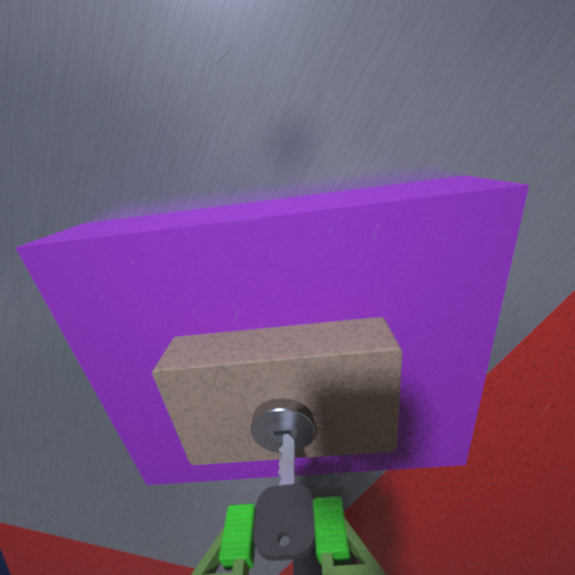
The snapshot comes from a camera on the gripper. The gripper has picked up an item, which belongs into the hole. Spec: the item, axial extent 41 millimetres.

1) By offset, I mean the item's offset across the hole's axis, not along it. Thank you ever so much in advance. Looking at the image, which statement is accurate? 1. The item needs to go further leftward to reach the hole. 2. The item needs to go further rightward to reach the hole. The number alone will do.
1
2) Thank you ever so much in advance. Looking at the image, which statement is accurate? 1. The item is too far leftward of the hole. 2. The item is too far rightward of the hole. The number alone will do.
2
